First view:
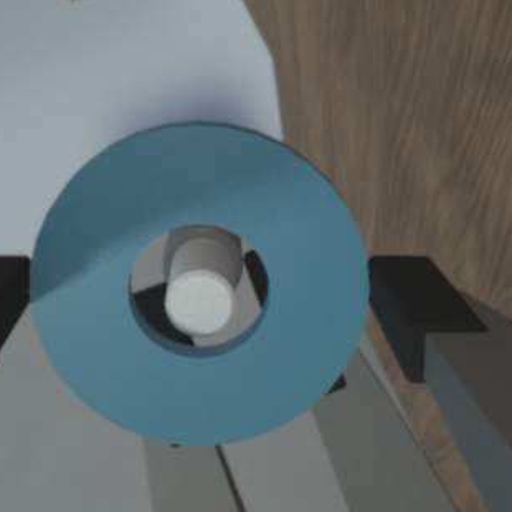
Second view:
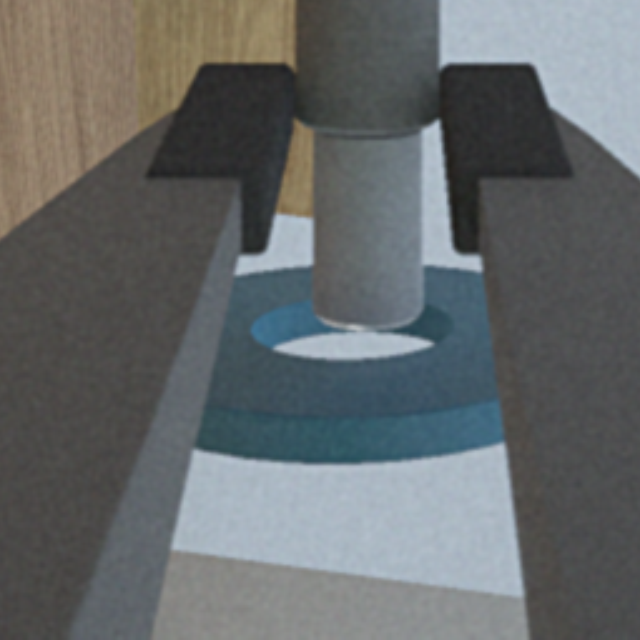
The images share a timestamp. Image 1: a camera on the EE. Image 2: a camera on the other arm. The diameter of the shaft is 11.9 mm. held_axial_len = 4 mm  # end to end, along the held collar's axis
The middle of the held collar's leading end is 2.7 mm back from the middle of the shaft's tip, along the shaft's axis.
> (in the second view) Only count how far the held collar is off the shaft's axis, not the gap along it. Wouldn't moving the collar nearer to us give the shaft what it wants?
Yes
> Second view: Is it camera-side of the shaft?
No.
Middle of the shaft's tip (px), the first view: [200, 305]
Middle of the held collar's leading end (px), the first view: [199, 282]
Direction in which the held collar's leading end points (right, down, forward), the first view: [0.01, -0.21, 0.98]
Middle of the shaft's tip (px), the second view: [367, 314]
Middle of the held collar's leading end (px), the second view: [353, 324]
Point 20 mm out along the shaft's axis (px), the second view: [367, 499]
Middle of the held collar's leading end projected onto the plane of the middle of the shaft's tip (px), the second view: [353, 300]
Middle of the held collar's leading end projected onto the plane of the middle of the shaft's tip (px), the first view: [199, 277]
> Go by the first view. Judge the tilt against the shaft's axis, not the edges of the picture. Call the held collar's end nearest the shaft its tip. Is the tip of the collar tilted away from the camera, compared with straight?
No
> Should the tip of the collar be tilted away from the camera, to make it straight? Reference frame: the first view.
Yes
